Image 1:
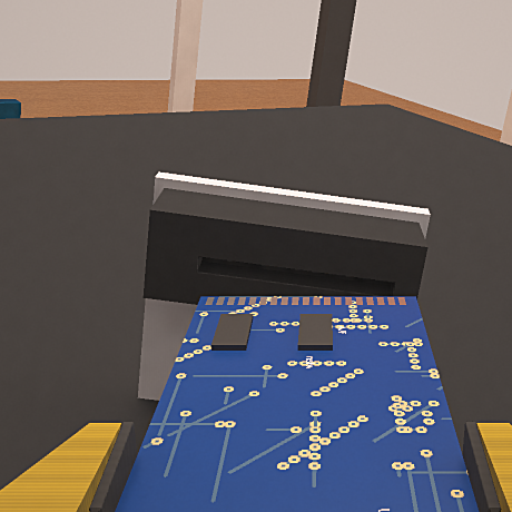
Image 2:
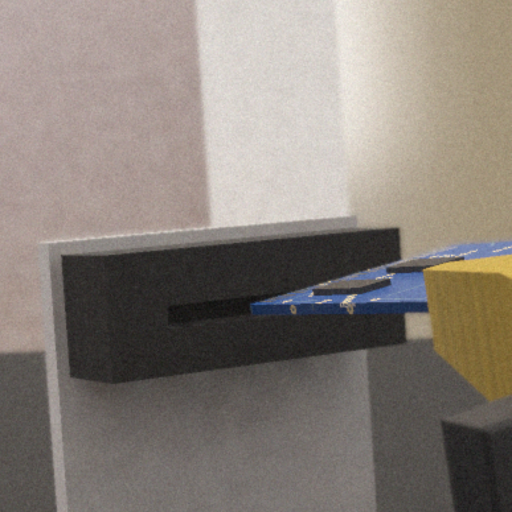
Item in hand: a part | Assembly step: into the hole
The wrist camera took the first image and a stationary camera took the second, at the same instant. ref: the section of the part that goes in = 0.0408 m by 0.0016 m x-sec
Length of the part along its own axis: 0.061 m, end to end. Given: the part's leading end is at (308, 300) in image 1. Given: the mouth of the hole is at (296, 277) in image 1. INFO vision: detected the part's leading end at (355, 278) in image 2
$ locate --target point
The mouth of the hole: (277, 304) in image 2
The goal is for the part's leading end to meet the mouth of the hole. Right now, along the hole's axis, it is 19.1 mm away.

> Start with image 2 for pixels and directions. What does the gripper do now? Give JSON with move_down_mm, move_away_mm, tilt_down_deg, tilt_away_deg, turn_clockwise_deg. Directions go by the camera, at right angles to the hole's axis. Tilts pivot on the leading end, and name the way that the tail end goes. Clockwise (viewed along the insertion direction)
{"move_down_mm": 4.8, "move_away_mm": -1.7, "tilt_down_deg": 2, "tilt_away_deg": 1, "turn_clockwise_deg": 8}
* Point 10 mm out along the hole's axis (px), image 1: (295, 298)
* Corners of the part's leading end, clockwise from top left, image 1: (202, 296), (414, 296), (414, 303), (202, 304)
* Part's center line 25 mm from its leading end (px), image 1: (305, 365)
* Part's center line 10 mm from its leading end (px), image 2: (394, 277)
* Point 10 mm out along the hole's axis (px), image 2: (312, 306)
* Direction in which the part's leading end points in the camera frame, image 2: [-0.45, 0.04, 0.89]
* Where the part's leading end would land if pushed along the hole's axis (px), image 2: (286, 276)
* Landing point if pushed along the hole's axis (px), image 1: (309, 259)
